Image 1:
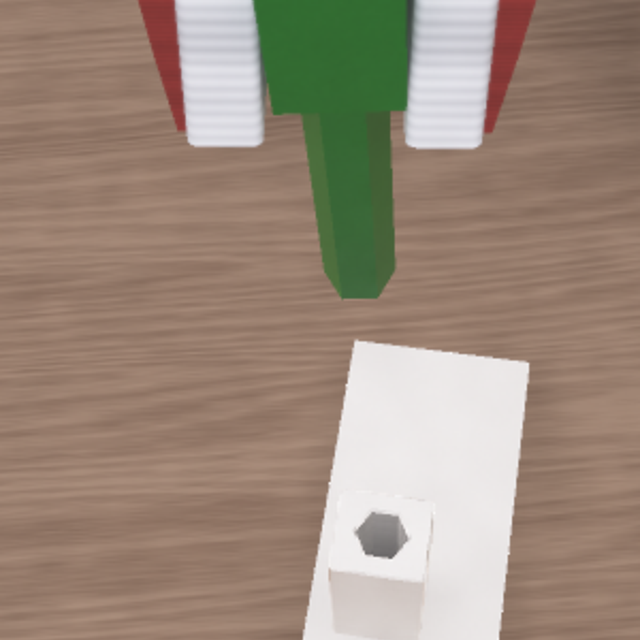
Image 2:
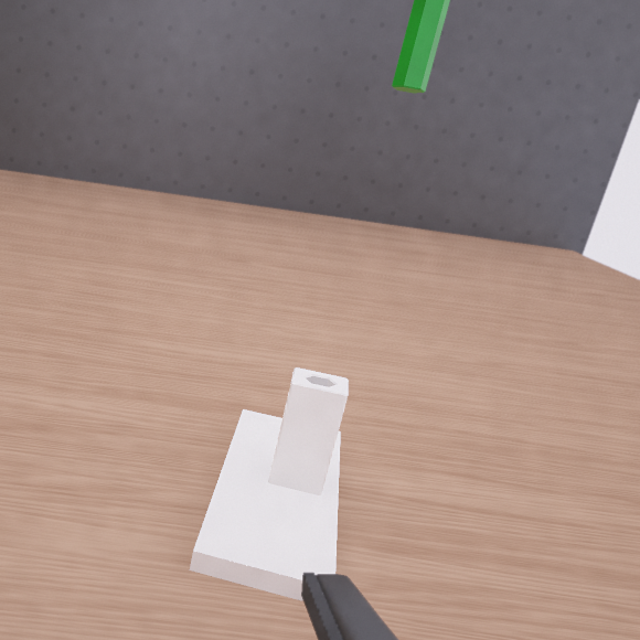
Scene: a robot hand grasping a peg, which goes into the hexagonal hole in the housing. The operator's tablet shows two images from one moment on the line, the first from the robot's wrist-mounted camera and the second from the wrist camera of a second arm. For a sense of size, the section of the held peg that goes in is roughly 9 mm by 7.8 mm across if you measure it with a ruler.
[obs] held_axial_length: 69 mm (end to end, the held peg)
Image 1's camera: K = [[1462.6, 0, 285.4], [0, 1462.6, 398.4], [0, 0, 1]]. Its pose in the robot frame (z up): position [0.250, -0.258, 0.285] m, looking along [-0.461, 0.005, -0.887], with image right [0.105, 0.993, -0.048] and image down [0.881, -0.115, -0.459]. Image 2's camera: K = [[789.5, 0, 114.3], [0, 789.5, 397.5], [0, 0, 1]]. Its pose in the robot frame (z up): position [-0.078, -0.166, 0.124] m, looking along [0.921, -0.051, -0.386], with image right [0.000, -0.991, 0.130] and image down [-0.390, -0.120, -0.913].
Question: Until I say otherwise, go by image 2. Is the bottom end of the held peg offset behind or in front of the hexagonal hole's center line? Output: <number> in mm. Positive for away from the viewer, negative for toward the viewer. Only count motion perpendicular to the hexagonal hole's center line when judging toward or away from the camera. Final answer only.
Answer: 0.0
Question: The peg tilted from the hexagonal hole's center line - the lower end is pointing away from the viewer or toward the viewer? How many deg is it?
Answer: toward, 7 degrees
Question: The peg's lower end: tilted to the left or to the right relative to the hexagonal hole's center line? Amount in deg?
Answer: left, 1 degree
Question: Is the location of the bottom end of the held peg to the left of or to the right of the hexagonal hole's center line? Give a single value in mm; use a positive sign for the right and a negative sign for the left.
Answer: 3.7
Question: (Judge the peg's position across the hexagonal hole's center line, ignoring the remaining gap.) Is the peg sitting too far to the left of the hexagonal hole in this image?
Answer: No
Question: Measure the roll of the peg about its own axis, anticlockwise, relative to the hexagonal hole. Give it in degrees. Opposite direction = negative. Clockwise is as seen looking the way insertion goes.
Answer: 9
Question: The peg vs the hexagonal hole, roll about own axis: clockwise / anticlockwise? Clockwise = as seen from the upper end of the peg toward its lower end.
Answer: anticlockwise
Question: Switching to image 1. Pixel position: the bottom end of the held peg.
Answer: (359, 271)
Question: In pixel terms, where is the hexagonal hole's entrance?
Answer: (382, 534)
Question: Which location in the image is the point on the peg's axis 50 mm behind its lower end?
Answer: (339, 46)
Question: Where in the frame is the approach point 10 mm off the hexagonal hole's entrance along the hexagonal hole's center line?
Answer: (382, 512)
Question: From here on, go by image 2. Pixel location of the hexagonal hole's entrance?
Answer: (320, 380)
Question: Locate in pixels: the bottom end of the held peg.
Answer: (408, 90)
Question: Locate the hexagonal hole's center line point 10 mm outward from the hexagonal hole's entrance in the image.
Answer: (328, 350)
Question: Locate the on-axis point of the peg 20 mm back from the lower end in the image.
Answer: (429, 10)
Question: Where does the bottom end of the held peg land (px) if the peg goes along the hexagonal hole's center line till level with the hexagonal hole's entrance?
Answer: (332, 383)
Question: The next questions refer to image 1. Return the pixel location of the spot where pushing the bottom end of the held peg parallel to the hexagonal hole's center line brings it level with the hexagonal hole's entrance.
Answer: (361, 530)
